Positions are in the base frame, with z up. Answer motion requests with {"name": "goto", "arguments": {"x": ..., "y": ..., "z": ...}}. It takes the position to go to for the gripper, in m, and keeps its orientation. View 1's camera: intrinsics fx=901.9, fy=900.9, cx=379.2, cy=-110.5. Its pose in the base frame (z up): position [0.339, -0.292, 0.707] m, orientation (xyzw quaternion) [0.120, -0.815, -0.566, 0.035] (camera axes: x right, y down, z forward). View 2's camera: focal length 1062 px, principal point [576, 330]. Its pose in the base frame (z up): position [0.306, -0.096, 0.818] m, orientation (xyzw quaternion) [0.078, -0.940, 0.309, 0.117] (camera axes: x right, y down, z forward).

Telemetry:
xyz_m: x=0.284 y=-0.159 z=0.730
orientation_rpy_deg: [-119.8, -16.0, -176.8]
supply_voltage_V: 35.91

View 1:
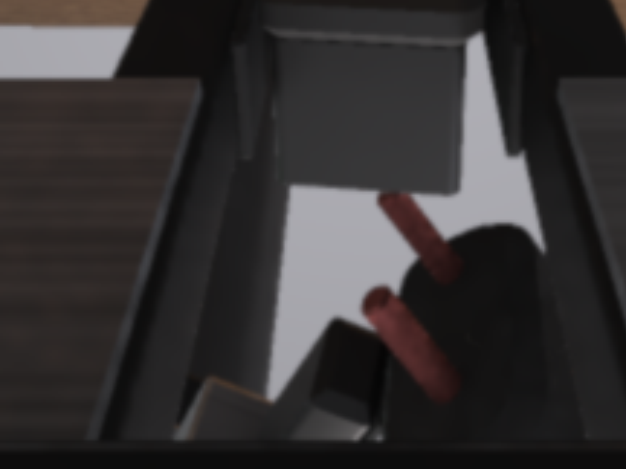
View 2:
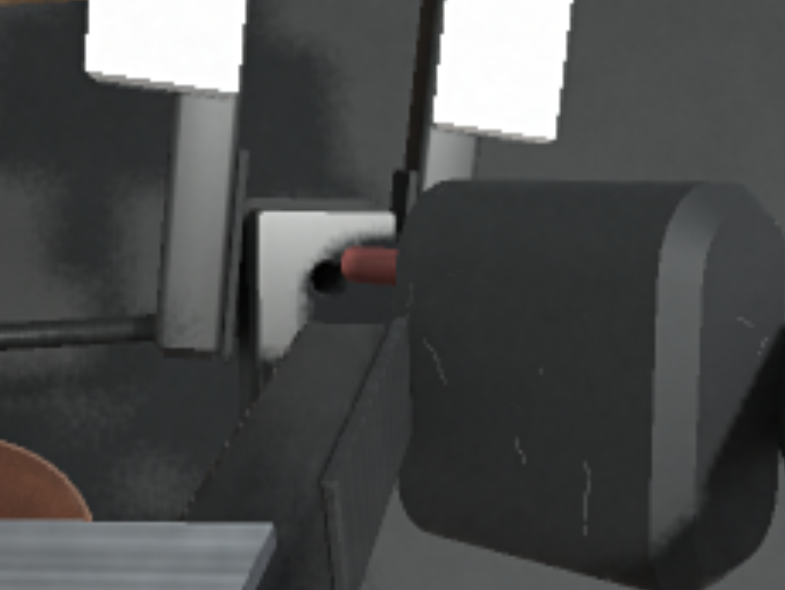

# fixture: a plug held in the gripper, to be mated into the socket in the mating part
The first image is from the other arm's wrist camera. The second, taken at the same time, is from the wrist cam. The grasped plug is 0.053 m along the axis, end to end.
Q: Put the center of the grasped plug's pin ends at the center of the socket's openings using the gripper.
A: {"name": "goto", "arguments": {"x": 0.287, "y": -0.169, "z": 0.713}}
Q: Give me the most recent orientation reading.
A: [-119.8, -16.0, -176.8]
